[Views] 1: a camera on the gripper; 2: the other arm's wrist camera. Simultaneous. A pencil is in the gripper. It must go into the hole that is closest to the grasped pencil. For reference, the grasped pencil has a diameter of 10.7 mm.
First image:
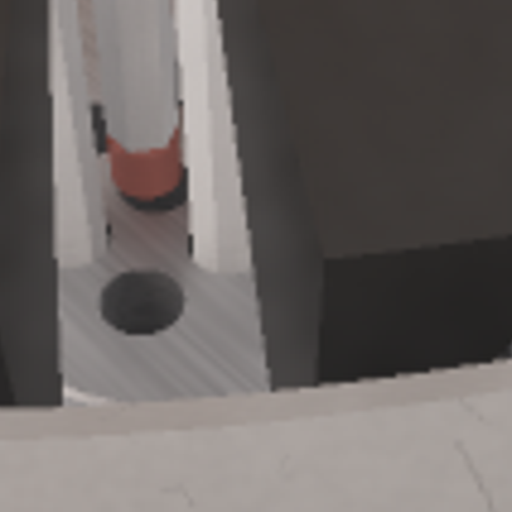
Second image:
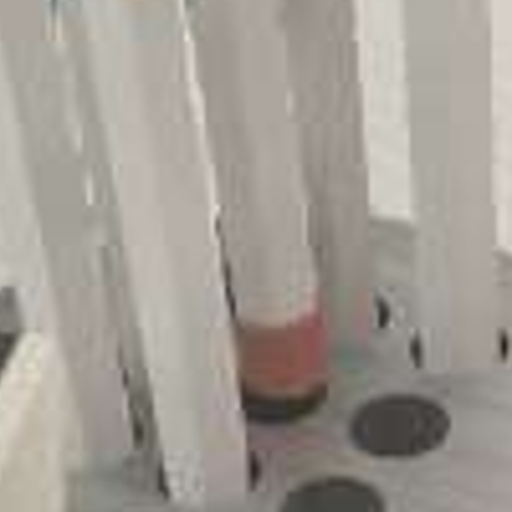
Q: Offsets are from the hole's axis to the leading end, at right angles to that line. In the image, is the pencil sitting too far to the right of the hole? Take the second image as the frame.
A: Yes
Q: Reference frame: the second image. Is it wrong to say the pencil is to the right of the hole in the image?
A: No
